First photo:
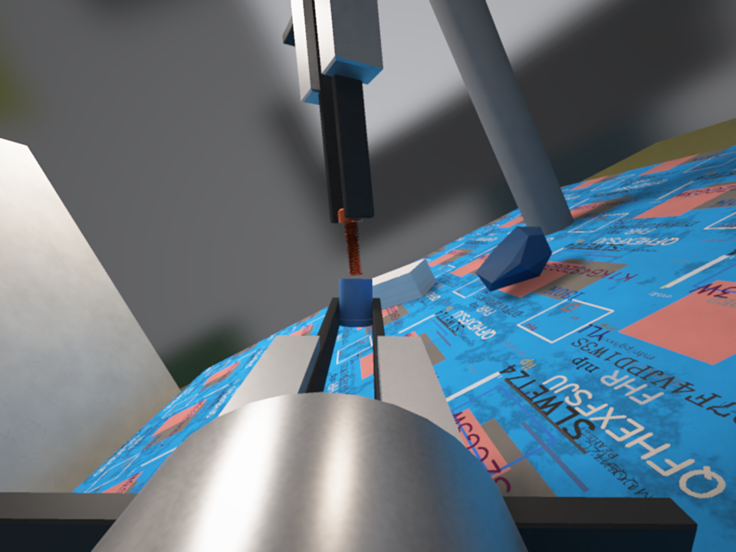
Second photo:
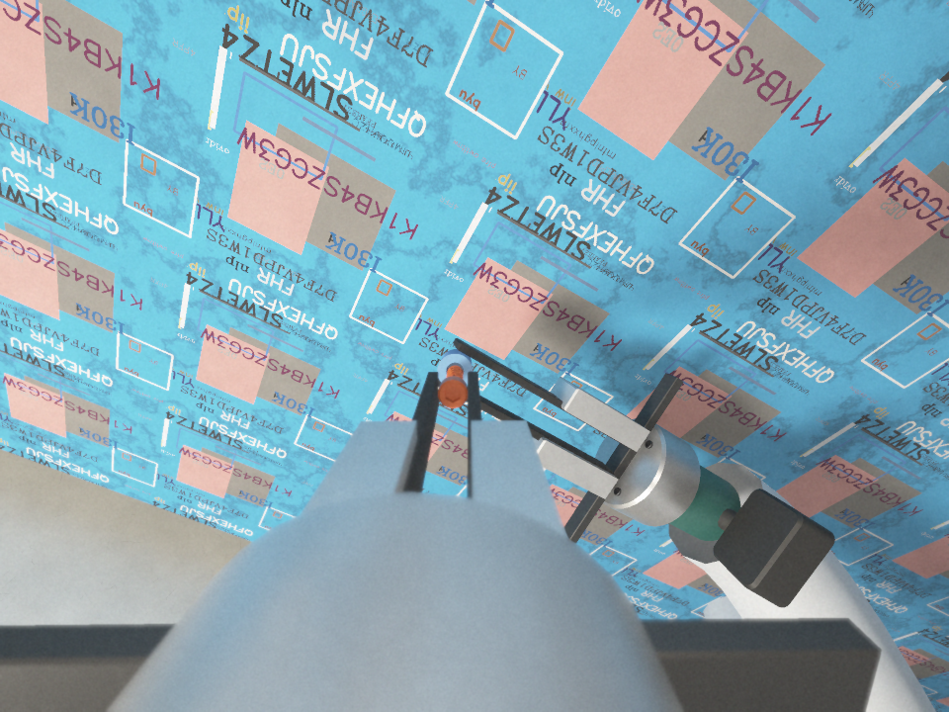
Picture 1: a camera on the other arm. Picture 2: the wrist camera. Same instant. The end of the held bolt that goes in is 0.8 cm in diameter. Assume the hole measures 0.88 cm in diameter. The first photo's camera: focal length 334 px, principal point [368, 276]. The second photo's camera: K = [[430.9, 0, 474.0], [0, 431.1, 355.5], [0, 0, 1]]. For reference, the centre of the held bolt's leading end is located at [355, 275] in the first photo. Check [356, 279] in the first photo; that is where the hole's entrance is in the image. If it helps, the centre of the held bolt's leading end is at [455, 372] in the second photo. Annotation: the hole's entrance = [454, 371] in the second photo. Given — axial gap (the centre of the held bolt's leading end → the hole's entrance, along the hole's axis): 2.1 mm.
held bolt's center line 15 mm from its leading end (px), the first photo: [353, 246]
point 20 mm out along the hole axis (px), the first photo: [356, 241]
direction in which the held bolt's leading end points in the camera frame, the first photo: [0.09, 1.00, 0.04]
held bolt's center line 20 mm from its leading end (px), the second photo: [453, 384]
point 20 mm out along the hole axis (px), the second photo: [453, 378]
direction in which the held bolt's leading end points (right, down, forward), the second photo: [-0.01, -0.23, 0.97]
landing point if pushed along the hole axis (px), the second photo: [455, 372]
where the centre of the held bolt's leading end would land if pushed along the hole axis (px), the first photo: [355, 278]
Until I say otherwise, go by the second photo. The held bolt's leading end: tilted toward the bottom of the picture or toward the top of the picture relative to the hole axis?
up
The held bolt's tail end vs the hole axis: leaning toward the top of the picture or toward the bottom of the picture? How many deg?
7° down
